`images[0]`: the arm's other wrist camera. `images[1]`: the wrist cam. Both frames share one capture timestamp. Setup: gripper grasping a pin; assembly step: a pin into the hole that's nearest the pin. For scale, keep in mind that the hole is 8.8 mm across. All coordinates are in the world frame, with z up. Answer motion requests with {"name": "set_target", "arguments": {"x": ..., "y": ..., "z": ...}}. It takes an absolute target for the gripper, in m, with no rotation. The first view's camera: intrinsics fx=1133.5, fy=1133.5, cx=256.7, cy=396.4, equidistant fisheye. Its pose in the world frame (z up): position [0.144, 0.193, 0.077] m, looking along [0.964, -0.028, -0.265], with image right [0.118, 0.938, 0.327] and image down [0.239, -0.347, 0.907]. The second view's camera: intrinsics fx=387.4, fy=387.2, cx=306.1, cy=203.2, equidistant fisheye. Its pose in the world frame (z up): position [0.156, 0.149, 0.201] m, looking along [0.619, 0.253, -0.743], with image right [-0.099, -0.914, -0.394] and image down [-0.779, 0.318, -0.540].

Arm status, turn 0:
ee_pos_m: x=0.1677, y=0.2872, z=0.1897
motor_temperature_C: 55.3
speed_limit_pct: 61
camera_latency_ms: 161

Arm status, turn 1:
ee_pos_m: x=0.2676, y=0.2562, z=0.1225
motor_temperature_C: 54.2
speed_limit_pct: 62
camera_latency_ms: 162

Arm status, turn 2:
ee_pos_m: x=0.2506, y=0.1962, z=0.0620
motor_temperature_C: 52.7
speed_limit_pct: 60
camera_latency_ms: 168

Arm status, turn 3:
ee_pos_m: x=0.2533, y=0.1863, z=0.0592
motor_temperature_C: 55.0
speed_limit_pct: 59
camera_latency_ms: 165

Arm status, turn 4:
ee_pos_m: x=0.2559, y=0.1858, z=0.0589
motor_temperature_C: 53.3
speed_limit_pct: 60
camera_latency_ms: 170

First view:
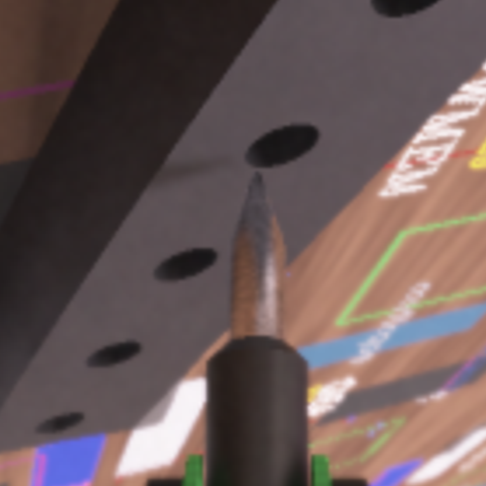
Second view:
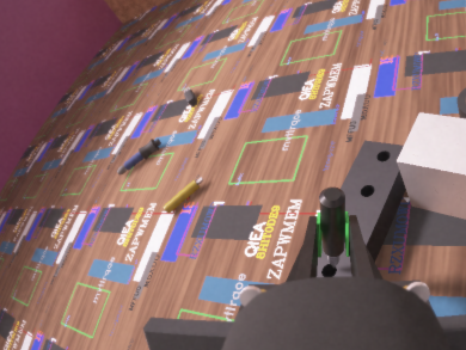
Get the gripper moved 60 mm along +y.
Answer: {"name": "set_target", "arguments": {"x": 0.2559, "y": 0.2458, "z": 0.0589}}

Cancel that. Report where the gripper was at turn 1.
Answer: x=0.2676, y=0.2562, z=0.1225
